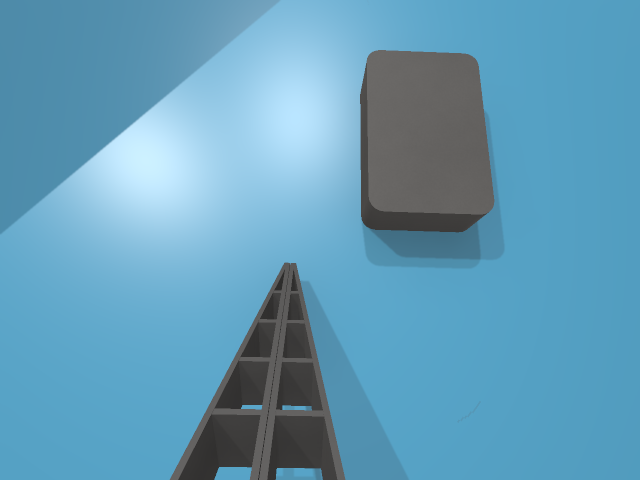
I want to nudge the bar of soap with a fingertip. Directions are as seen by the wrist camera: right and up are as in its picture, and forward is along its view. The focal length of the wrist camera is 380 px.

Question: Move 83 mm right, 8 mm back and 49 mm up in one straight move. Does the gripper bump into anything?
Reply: Yes
